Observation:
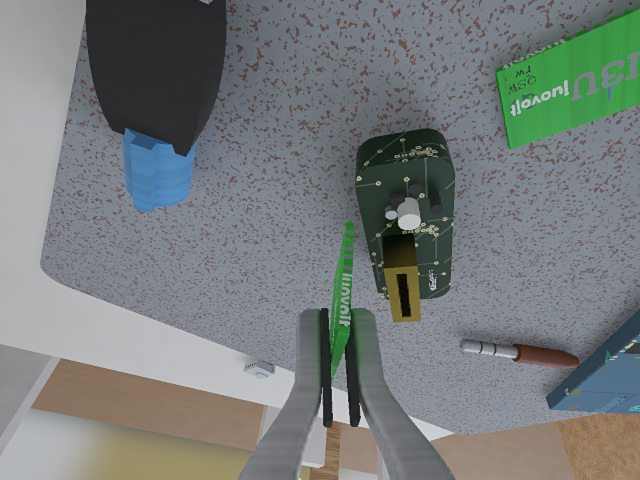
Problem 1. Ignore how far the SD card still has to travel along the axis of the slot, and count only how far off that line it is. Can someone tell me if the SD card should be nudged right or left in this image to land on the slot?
It should be nudged right.

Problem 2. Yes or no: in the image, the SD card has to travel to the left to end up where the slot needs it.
No

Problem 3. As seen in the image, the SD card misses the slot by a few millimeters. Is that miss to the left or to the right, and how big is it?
To the left, 17.9 mm

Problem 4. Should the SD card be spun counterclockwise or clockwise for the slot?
Counterclockwise

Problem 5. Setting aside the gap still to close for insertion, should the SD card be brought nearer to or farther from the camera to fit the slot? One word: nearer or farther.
farther

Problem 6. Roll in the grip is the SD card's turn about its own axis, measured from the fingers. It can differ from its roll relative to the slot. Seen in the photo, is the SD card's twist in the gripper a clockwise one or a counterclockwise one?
It's a clockwise twist.

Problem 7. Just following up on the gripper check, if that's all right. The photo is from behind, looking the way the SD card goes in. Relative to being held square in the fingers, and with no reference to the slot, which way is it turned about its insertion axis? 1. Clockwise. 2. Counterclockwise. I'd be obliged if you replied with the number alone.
1
